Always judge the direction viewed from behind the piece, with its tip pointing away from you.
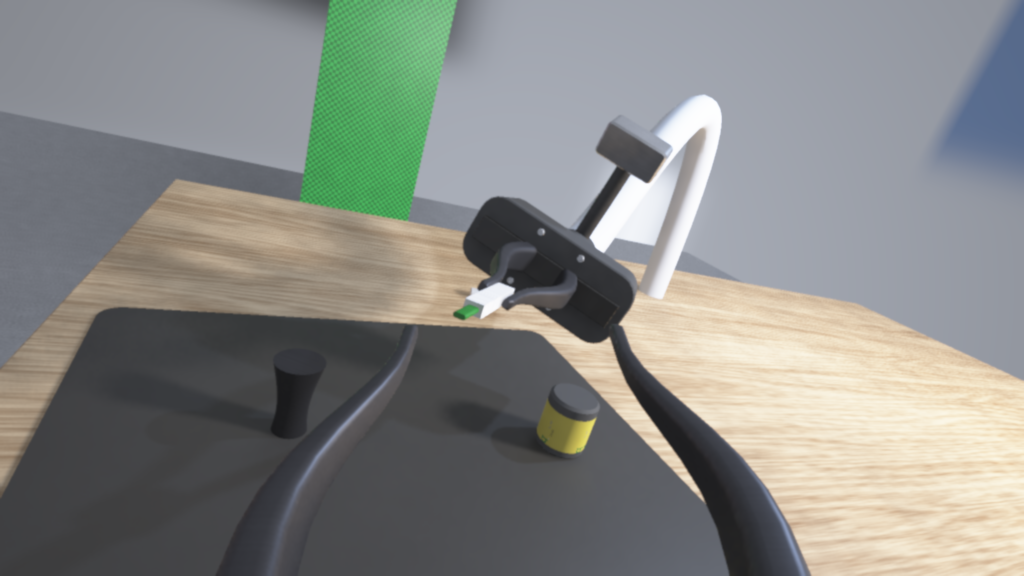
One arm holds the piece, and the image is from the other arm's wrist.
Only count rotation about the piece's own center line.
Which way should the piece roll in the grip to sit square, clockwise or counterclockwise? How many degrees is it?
Counterclockwise, 14°

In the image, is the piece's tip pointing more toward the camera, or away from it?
Toward

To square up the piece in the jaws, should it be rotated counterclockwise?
Yes
